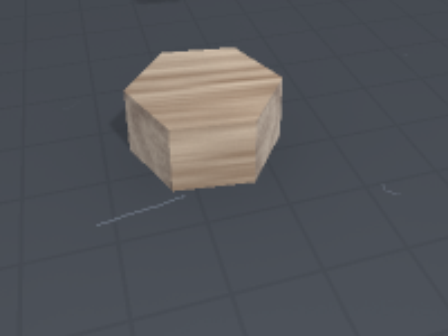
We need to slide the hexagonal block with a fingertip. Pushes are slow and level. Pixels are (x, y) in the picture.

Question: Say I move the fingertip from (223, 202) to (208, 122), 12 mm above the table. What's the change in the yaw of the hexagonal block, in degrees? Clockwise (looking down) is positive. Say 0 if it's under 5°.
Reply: 0
